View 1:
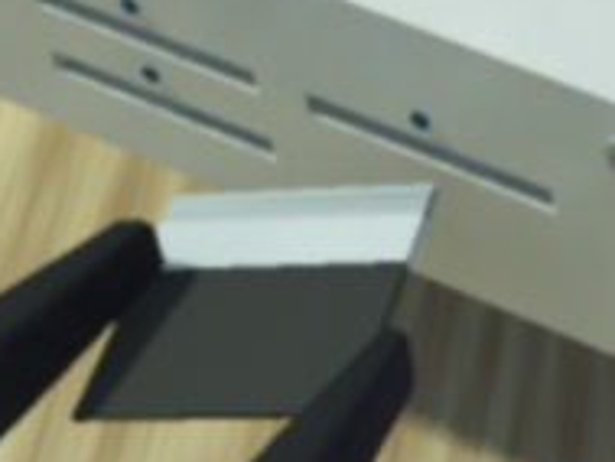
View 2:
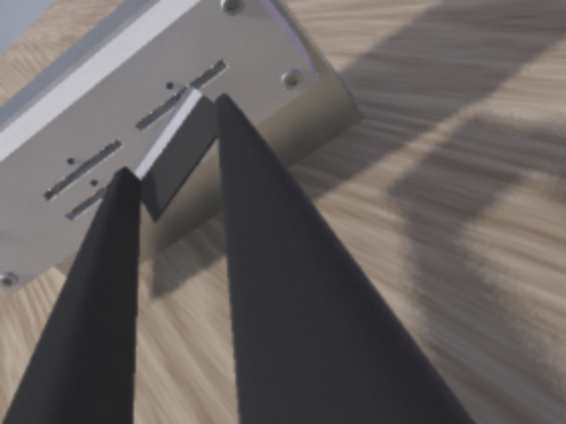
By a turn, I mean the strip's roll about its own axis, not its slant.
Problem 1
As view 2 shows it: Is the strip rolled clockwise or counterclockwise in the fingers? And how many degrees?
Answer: counterclockwise, 11 degrees

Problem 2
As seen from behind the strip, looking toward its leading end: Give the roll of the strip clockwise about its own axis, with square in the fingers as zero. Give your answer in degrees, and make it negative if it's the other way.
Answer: -11

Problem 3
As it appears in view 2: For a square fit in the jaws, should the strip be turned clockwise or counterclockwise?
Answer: clockwise
